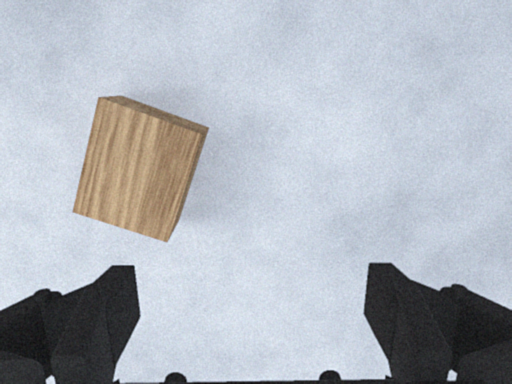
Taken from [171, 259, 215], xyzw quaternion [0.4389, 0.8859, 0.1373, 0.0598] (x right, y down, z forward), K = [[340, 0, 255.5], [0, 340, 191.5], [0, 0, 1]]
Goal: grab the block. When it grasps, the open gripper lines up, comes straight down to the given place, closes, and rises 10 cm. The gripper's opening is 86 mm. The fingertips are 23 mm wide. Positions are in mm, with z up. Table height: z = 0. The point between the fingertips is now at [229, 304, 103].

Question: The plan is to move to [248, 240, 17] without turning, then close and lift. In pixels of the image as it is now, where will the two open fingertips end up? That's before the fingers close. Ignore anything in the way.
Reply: [75, 174] and [220, 173]

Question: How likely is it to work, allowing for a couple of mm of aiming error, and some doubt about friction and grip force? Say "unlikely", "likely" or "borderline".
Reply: likely

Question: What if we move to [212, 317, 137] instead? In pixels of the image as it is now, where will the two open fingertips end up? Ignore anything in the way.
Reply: [174, 343] and [480, 339]
